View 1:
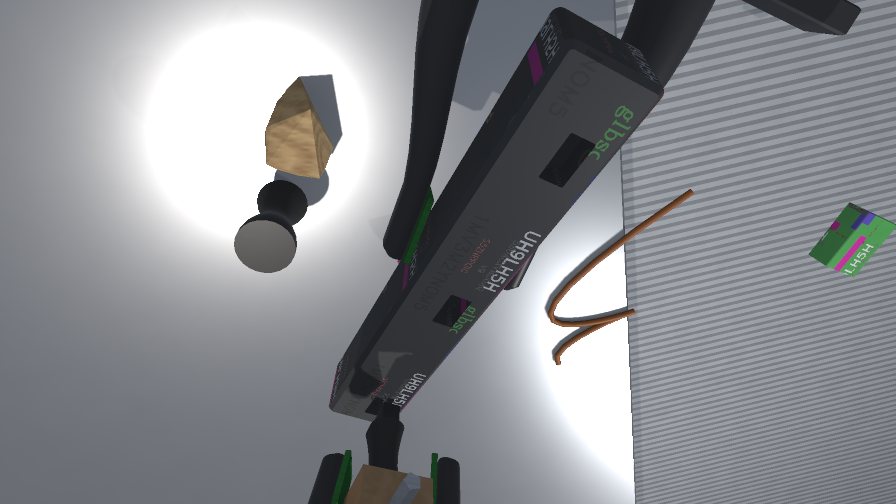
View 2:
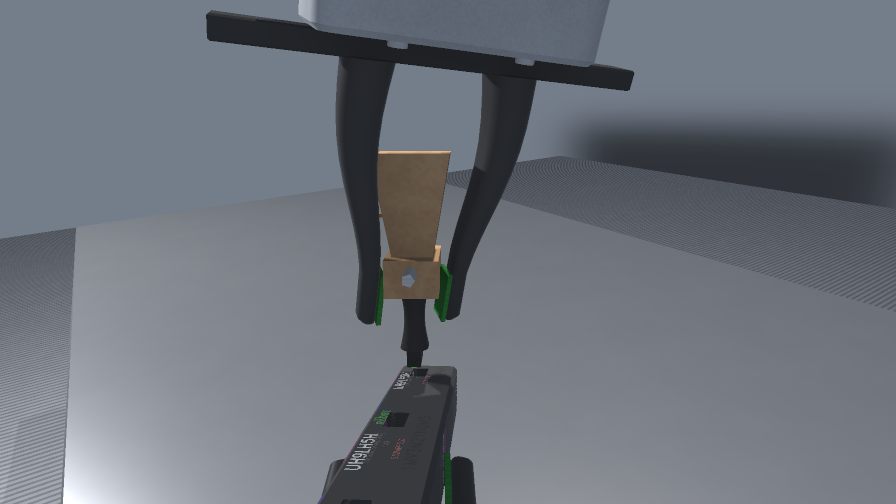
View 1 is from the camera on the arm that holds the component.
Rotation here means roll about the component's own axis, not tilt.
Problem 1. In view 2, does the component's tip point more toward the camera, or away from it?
away
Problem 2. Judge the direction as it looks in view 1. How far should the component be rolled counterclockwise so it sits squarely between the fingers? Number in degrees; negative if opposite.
21
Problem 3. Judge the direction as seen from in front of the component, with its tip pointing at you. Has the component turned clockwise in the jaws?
no
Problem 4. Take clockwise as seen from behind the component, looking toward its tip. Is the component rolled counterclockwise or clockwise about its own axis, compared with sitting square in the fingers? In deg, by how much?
clockwise, 21°
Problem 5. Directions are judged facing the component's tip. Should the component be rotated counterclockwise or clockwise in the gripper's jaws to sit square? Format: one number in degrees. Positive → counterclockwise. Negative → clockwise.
-21
